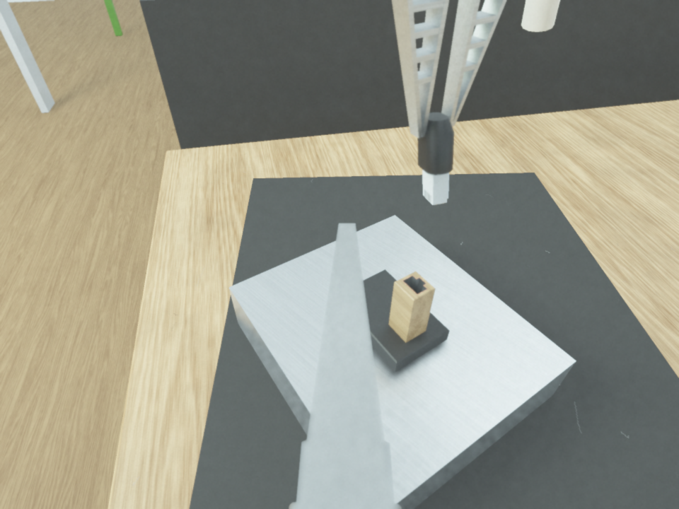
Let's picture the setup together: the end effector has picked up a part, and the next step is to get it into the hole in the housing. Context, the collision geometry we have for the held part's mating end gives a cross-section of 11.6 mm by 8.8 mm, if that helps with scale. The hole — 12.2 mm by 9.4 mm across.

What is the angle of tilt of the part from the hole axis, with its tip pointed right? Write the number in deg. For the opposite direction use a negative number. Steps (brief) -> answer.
Tip at (434, 199)
30 mm back along its center line: (435, 133)
If it were straight, that would be at (446, 138)
The difference has a component of 11.5 px left
At about 2.49 px/mm, that's 11.5 / 2.49 = 4.6 mm
Its back end leans asin(4.6 / 30) = 9° that way, so its tip points right
Answer: 9
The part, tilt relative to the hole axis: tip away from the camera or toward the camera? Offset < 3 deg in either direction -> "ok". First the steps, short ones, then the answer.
If it were straight, the part would be seen about 56° from end-on
It's seen about 64° from end-on
Its back end leans 64 - 56 = 8° away from the camera, so its tip points toward the camera
Answer: Toward
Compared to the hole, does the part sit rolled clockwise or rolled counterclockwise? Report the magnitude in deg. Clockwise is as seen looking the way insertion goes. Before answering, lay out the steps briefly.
Across its tip, its midline runs from (425, 200) to (443, 197)
Matched to the hole, that would run from (427, 202) to (441, 195)
So it's rolled about 21° clockwise
Answer: Clockwise, 21 deg
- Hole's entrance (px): (414, 284)
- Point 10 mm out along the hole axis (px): (417, 272)
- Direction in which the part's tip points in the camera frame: [0.11, 0.84, 0.53]
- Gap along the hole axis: 59.1 mm
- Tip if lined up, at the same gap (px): (431, 196)
